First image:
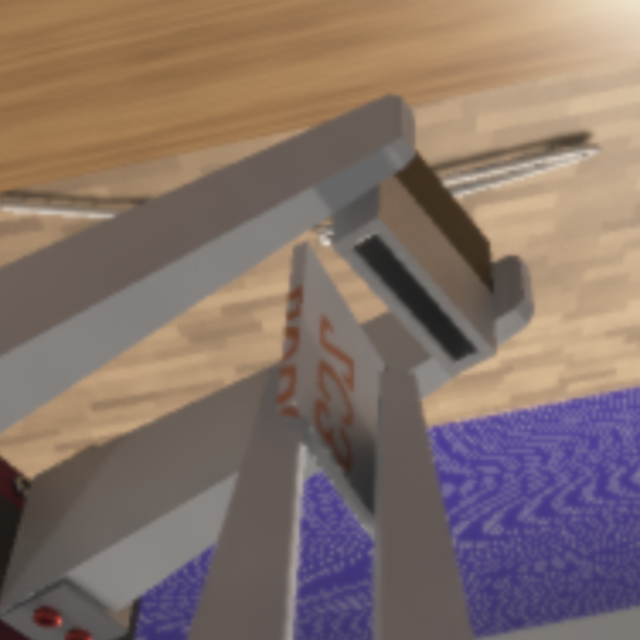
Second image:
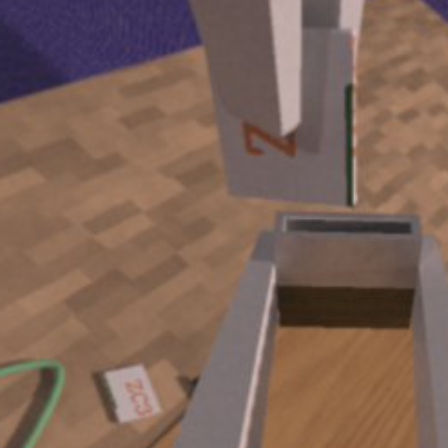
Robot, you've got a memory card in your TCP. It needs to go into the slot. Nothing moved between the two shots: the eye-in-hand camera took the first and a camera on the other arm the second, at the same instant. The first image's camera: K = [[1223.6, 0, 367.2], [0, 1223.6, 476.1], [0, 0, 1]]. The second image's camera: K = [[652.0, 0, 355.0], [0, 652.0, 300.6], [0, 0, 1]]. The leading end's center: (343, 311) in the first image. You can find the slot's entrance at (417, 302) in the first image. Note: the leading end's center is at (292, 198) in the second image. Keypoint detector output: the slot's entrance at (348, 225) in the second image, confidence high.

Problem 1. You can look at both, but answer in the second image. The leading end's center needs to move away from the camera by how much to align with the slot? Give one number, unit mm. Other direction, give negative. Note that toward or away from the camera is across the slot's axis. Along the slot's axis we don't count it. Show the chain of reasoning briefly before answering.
The second image: leading end at (292, 198), slot at (348, 225)
The first image: leading end at (343, 311), slot at (417, 302)
Let g be the gap along the axis, d the offset away from the second image's camera, and s the offset to the right in the second image
s ≈ -11.0 mm
In the second image it looks 4.5 mm out along the axis: 0.77 g + 0.64 d + 0.03 s = 4.5
In the first image it looks 1.2 mm out along the axis: 0.63 g - 0.46 d + 0.62 s = 1.2
Solving: g = 9.7 mm, d = -4.1 mm
So: 4.1
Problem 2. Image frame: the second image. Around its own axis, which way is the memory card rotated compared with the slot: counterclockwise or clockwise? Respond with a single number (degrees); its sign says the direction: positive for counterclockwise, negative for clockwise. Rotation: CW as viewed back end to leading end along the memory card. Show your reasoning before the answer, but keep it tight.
Across its leading end, its midline runs from (230, 193) to (355, 204)
Matched to the slot, that would run from (228, 199) to (355, 198)
So it's rolled about 10° clockwise
So: -10
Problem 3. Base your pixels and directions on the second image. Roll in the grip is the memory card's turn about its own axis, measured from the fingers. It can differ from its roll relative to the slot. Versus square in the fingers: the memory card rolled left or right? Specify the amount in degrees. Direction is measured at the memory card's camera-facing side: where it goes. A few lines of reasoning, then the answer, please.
Across its leading end, its midline runs from (230, 193) to (355, 204)
Square in the fingers, that would run from (246, 177) to (341, 222)
So it's rolled about 29° right
So: 29 deg right
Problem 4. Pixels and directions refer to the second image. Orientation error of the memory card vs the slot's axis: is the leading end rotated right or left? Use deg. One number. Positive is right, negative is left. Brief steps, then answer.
Leading end at (292, 198)
10 mm back along its center line: (288, 151)
If it were straight, that would be at (290, 153)
The difference has a component of 2.2 px left
At about 5.67 px/mm, that's 2.2 / 5.67 = 0.4 mm
Its back end leans asin(0.4 / 10) = 2° that way, so its leading end points right
So: 2
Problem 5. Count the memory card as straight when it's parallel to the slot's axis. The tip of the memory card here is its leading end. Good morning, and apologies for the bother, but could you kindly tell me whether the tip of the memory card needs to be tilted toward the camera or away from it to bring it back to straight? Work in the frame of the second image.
Away
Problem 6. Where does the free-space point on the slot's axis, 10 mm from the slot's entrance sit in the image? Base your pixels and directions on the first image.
(416, 349)
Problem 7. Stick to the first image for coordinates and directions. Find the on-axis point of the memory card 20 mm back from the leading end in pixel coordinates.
(339, 409)
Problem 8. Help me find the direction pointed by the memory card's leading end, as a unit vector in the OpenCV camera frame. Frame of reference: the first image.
[0.01, -0.69, 0.72]
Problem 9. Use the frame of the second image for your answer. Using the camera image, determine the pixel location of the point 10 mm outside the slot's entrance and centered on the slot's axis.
(349, 185)
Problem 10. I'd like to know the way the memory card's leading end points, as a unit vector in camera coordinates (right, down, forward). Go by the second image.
[0.00, 0.73, 0.69]
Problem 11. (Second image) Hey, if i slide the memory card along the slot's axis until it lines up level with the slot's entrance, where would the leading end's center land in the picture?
(293, 238)
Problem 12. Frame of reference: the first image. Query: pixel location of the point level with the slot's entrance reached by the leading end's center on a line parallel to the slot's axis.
(346, 266)
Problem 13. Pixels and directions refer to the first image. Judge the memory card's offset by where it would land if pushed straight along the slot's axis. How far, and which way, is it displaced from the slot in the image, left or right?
10.1 mm left
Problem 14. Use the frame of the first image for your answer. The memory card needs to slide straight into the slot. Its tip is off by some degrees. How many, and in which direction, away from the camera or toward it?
4 degrees, away from the camera.
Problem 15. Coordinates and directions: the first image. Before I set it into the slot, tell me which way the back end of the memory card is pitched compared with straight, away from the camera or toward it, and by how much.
Toward the camera by 4°
